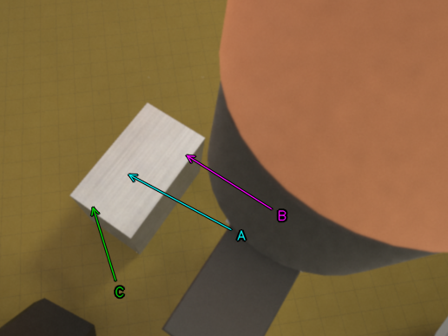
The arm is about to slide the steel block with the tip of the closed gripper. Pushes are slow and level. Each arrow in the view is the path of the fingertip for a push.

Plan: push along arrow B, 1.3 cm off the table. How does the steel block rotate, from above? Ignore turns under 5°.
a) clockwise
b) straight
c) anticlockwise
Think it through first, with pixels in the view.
The push goes from [271, 208] to [187, 155].
In the view, it goes mostly left.
The center of mass is at [143, 181]. Projected to the push's height, it's at [144, 187].
The push's line passes above the center of mass.
Pushing left, above the center of mass, turns it counterclockwise.
Answer: c
